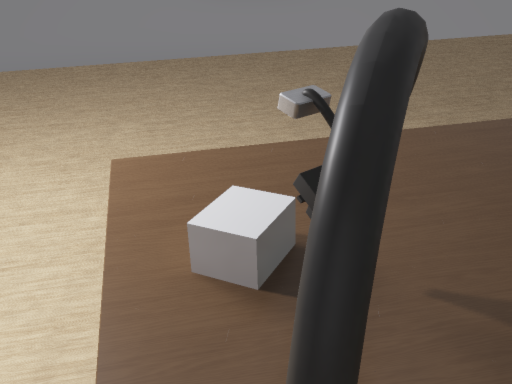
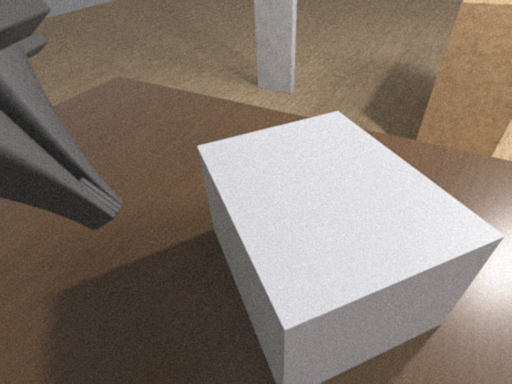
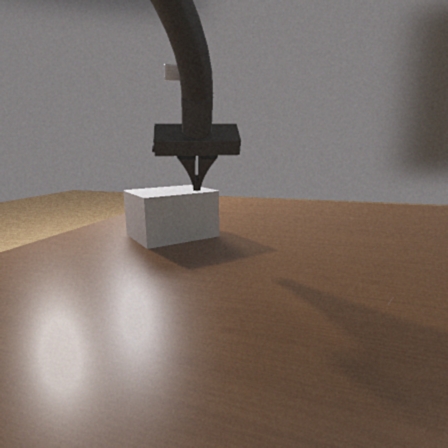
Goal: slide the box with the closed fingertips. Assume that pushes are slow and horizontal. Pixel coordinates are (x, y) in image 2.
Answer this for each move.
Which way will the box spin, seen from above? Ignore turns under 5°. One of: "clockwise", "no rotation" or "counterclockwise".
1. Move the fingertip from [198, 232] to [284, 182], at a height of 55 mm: clockwise
